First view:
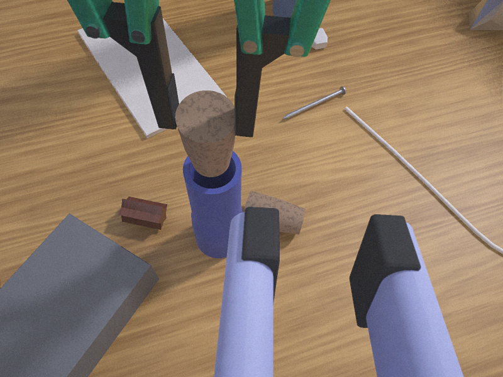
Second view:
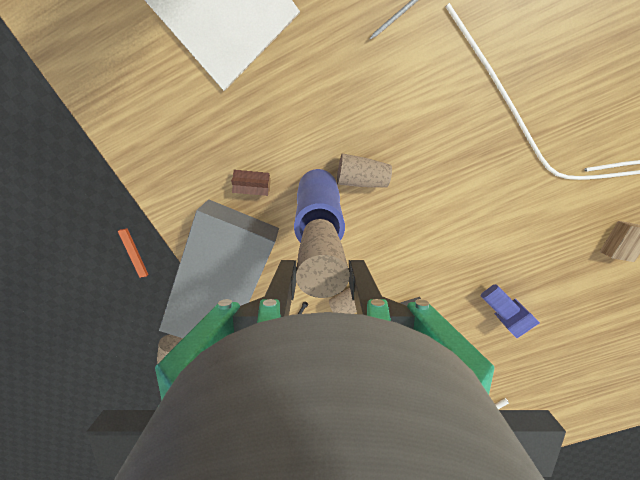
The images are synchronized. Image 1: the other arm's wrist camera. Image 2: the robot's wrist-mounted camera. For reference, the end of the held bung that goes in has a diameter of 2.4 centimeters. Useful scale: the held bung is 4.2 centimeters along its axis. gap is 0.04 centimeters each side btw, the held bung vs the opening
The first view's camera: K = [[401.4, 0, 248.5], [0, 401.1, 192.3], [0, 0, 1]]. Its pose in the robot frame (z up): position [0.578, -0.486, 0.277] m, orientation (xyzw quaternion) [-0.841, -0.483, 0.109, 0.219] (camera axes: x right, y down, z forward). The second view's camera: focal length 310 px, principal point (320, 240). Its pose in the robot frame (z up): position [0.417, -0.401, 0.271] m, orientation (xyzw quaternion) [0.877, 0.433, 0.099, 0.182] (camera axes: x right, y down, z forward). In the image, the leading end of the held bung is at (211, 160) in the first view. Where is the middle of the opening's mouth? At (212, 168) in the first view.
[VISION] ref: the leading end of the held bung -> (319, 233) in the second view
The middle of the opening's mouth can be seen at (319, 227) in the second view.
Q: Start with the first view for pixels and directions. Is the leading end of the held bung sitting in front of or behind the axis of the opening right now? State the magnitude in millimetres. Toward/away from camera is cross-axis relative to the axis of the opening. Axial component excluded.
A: In front, 0.3 mm

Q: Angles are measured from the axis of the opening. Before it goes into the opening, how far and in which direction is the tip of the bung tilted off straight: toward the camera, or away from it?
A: 6.9° away from the camera

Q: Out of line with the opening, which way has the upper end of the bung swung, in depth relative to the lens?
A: Toward the lens

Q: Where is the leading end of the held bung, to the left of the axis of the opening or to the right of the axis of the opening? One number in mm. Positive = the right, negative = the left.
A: -0.1
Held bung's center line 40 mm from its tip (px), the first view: (206, 118)
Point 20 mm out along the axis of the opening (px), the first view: (210, 146)
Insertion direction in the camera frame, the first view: [-0.03, 0.47, 0.88]
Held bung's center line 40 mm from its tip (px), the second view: (322, 275)
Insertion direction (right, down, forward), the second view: [-0.02, -0.40, 0.91]
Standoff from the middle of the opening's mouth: 8.5 mm
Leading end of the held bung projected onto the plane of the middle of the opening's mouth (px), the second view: (319, 228)
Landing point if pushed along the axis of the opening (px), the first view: (212, 168)
